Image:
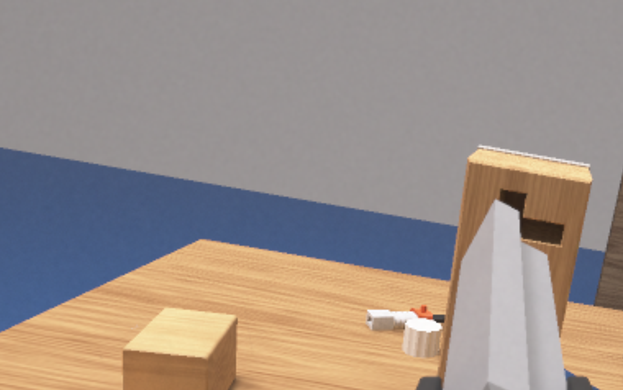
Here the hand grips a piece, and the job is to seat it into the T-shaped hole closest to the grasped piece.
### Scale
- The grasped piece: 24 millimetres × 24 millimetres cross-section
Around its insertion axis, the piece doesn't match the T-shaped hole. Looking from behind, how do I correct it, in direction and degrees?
Counter-clockwise by 19°

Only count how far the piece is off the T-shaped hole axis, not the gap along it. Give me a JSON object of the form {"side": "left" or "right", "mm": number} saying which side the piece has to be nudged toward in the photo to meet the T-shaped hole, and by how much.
{"side": "right", "mm": 5}

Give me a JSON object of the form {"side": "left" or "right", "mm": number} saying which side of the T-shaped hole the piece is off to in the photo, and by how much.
{"side": "left", "mm": 5}

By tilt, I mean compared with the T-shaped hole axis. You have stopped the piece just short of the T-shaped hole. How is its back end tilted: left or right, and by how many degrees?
Right, 4°

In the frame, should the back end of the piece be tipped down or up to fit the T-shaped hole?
up
